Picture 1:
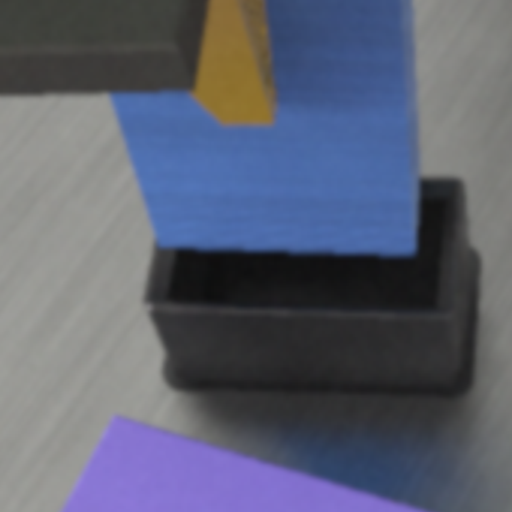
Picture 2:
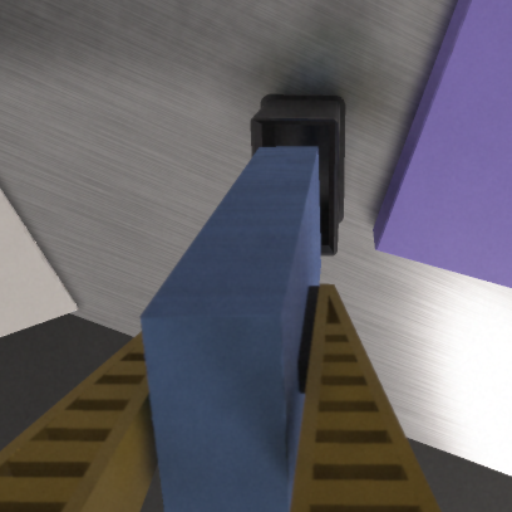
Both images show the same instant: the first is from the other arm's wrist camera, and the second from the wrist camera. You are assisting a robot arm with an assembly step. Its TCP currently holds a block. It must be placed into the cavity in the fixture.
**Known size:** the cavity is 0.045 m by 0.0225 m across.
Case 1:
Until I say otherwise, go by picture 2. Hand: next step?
Tilt the block's back end 3° to the far side, pivoting on its tip. Then guide it straight in.
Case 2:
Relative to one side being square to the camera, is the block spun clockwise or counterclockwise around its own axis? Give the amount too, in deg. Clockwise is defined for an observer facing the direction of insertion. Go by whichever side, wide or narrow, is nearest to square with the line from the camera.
17° counterclockwise
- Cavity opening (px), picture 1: [307, 240]
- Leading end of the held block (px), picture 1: [291, 205]
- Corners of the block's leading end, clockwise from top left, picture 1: [173, 157], [420, 165], [414, 255], [158, 246]
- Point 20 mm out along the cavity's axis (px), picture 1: [288, 163]
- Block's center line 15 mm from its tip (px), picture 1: [281, 145]
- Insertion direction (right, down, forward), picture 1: [0.01, 0.47, 0.88]
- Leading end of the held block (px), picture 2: [291, 208]
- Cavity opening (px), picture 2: [295, 189]
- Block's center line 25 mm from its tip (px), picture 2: [276, 259]
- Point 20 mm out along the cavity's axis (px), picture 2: [285, 224]
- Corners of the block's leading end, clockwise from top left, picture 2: [259, 146], [318, 146], [321, 265], [265, 266]
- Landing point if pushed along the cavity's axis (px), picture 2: [295, 192]
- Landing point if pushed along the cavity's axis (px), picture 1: [300, 240]
